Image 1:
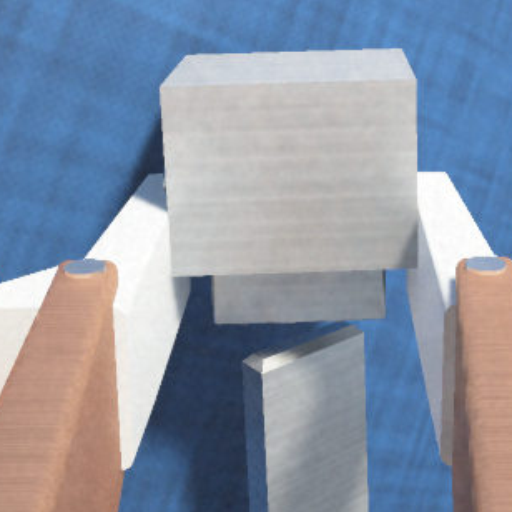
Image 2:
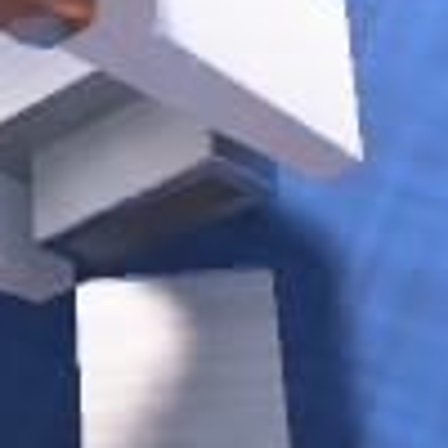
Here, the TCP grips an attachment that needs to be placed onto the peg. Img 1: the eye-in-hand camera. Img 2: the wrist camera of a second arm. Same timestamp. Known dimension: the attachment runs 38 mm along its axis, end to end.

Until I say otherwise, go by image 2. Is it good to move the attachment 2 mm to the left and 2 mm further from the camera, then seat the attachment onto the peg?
No. That move goes the wrong way. Twist the attachment 38.8 degrees anticlockwise, as seen from its back end. Move the attachment 2 mm to the right and 2 mm further from the camera. Then guide it straight on.
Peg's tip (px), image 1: (304, 338)
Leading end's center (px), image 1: (300, 307)
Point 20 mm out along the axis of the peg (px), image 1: (299, 219)
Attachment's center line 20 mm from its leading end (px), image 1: (296, 184)
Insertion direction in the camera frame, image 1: [0.03, 0.98, 0.20]
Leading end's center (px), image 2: (154, 219)
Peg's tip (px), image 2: (174, 278)
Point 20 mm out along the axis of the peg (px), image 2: (162, 116)
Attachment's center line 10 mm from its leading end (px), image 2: (148, 139)
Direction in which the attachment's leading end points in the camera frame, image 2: [0.09, 0.89, -0.44]
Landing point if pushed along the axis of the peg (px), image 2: (158, 272)
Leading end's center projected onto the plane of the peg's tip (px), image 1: (302, 345)
